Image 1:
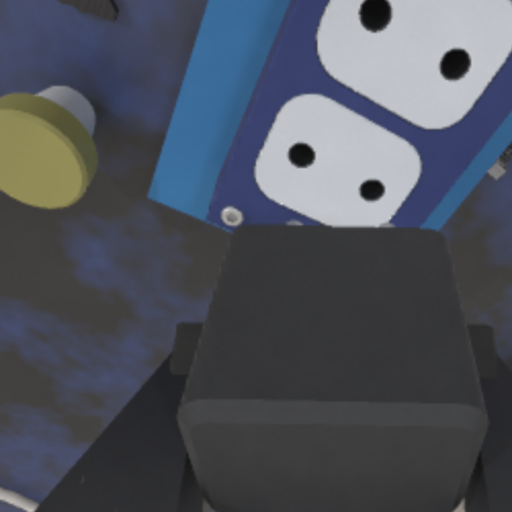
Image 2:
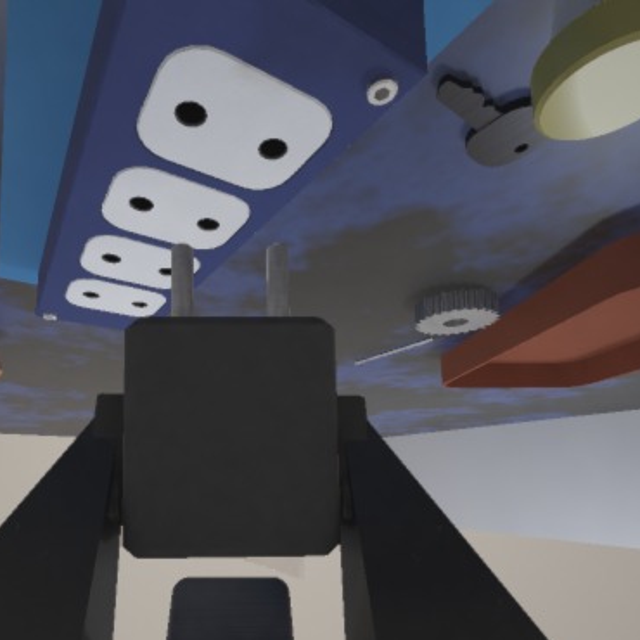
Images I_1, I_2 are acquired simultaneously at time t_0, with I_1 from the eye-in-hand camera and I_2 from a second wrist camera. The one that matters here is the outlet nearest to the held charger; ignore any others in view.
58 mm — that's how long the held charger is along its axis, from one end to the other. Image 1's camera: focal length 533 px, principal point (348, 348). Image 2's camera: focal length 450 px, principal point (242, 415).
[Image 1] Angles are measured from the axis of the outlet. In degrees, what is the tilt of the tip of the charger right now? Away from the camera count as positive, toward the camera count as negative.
+3°
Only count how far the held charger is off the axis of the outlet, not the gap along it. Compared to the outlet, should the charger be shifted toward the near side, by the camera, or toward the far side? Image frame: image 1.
Toward the far side, 1.4 mm.
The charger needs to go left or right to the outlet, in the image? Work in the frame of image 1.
Left
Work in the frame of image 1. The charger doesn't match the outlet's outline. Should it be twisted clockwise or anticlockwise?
clockwise
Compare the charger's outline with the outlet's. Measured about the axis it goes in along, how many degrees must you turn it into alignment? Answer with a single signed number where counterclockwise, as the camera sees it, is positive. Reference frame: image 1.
-28 degrees
